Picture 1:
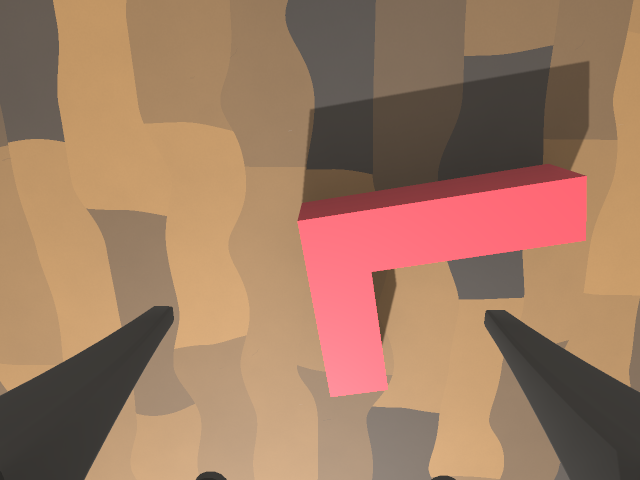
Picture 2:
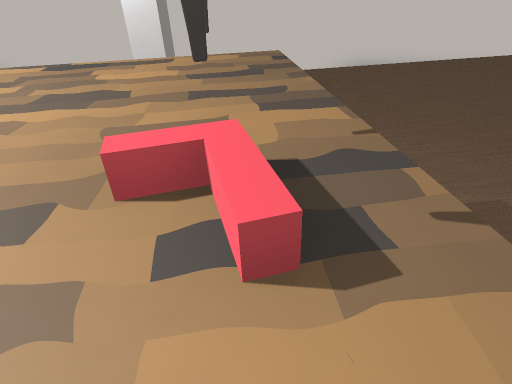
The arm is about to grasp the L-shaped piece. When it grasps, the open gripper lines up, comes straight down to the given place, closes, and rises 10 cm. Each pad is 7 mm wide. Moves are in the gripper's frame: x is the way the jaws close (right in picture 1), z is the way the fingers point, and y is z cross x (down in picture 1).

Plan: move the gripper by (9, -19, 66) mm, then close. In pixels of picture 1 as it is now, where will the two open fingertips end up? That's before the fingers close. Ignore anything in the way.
(235, 211) and (462, 212)

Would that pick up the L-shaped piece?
No
